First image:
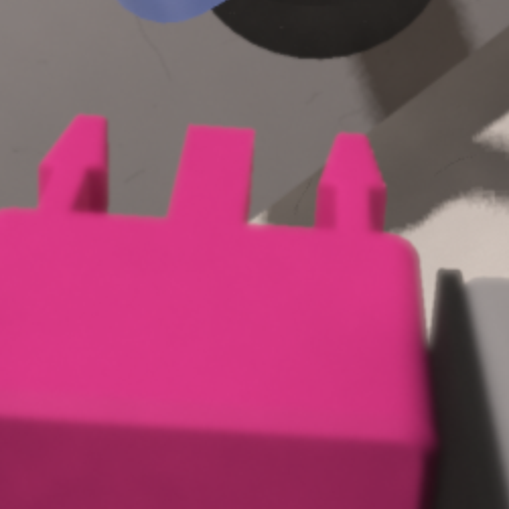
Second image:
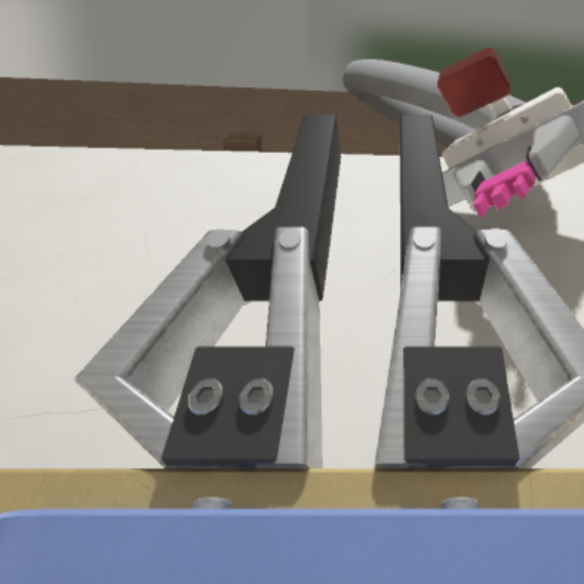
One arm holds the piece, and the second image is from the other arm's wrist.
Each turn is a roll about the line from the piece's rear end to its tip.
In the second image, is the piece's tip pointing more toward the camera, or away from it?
Toward

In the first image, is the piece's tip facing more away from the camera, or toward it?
Away

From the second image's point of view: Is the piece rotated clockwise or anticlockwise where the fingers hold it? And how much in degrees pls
0.0°

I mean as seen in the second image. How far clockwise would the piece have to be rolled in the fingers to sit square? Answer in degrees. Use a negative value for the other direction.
0.0
